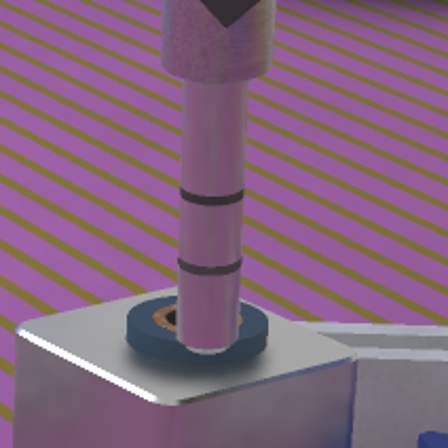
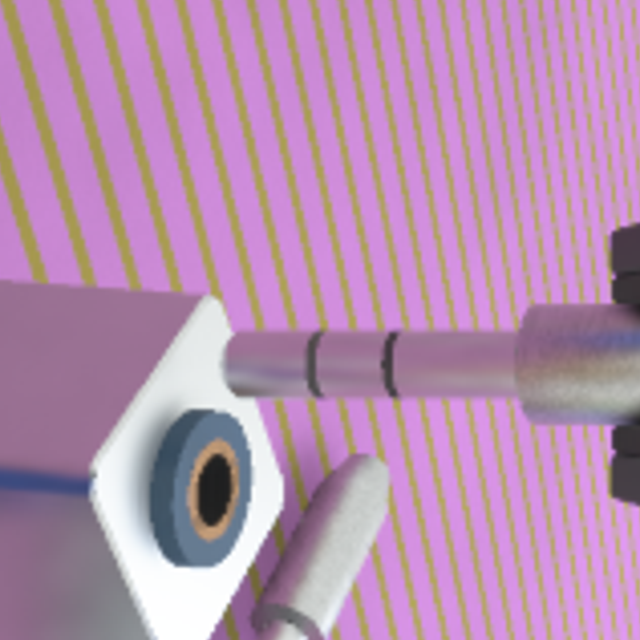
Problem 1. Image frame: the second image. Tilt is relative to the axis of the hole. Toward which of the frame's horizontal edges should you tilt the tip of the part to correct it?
Toward the top edge
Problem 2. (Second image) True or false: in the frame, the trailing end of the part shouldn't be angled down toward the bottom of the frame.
False
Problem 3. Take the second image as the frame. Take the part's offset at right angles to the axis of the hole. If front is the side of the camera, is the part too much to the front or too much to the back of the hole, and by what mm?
Too much to the front, 2.0 mm.
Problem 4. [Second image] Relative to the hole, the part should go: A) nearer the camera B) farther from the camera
B
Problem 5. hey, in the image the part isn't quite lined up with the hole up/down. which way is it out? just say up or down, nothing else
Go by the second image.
up
